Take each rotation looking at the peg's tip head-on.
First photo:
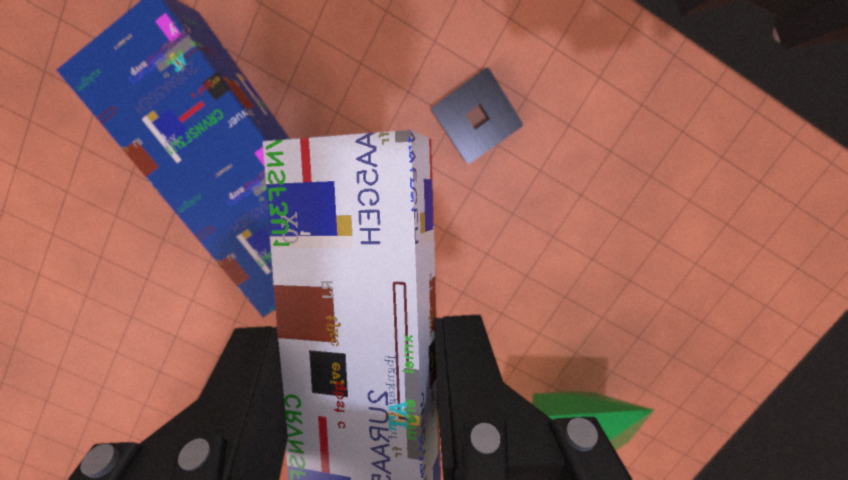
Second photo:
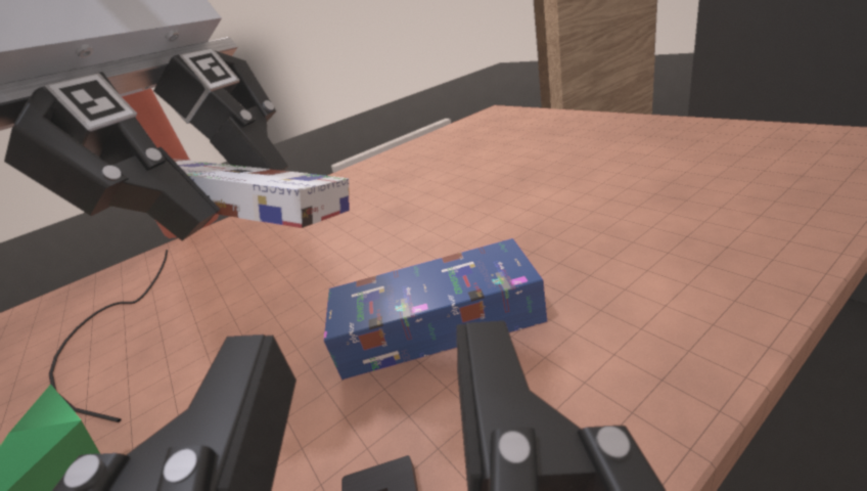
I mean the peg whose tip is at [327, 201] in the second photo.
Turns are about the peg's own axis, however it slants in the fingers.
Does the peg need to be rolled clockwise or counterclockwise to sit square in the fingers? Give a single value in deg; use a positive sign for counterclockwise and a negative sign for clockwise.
16.4
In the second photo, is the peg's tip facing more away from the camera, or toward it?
Toward
